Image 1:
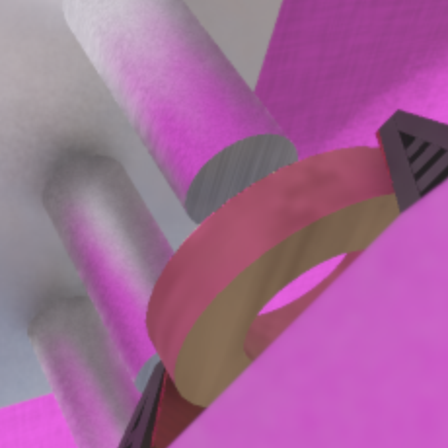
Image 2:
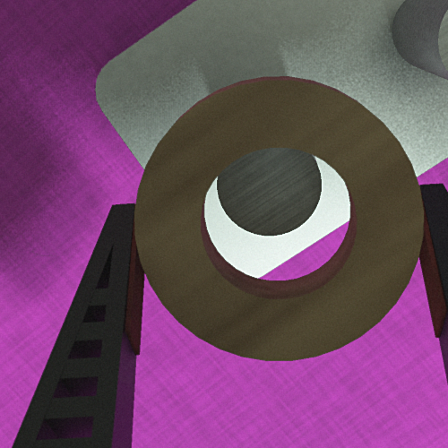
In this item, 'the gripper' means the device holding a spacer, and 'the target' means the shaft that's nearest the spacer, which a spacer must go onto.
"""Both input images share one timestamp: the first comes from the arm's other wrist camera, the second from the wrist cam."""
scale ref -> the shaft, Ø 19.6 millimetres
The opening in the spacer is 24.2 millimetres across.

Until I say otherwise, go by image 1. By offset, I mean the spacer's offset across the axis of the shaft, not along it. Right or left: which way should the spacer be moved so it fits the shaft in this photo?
right

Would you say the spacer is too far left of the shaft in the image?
Yes
